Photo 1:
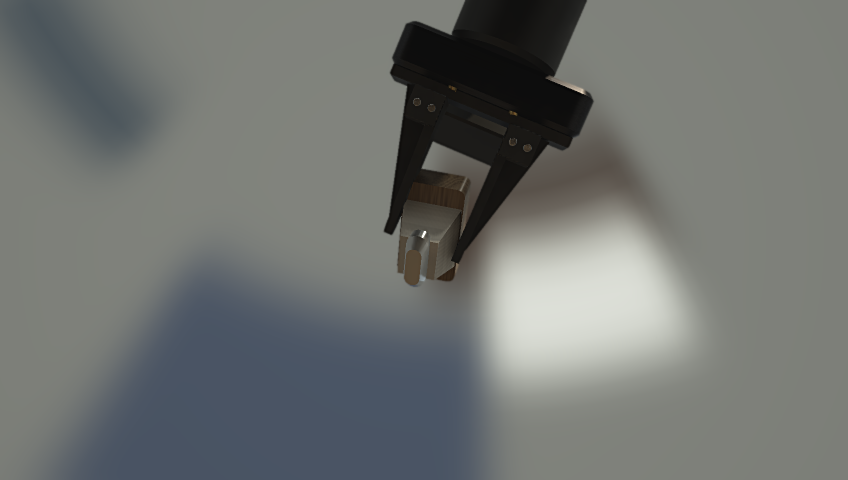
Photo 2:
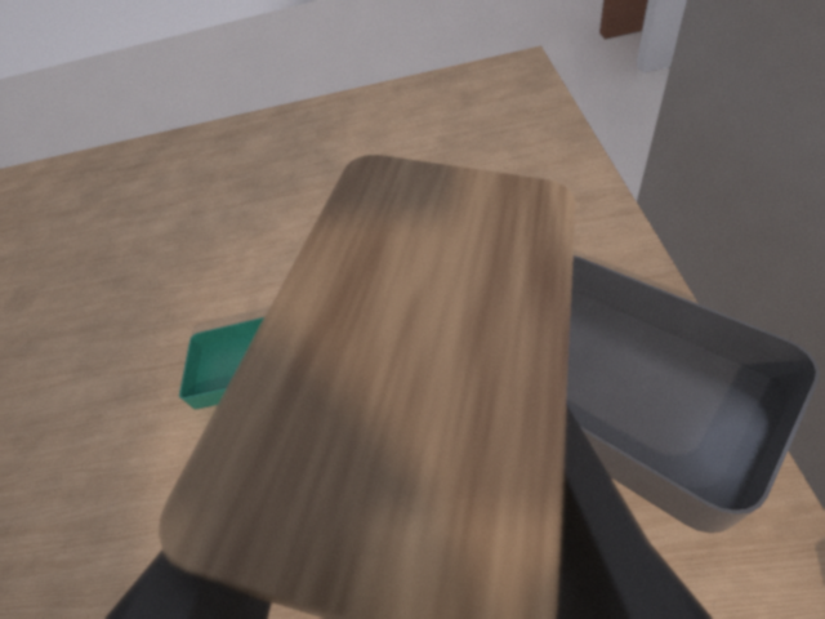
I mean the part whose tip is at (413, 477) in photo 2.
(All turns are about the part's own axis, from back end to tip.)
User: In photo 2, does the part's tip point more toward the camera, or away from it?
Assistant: away

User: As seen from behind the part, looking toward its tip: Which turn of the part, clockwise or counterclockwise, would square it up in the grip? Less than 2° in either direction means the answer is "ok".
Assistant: counterclockwise

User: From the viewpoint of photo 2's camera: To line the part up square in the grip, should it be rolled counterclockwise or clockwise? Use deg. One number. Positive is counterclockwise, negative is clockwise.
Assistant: 14

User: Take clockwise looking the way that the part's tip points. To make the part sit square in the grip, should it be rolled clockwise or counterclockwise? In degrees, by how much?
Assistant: counterclockwise, 14°
